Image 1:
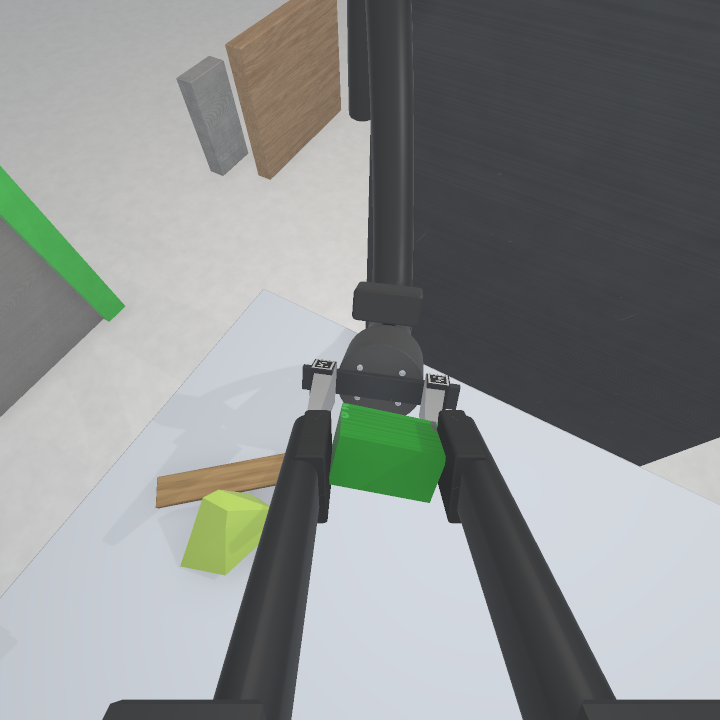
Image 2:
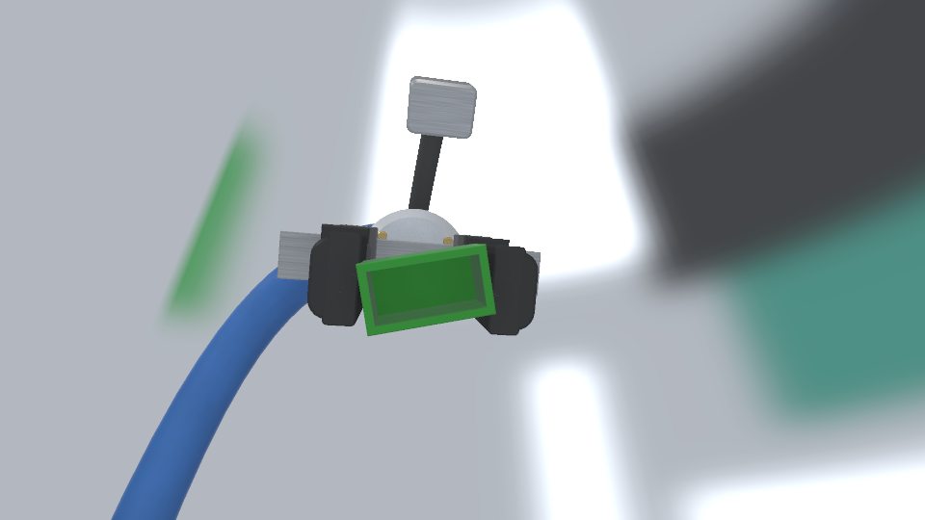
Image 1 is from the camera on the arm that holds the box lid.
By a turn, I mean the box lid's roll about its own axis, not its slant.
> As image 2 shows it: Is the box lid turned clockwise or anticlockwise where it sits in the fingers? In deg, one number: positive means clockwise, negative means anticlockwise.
-13
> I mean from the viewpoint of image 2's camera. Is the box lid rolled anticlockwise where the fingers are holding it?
yes
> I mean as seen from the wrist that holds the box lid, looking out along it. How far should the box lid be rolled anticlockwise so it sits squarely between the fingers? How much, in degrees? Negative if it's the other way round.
13
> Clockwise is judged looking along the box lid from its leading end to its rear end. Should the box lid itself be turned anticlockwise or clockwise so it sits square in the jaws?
clockwise
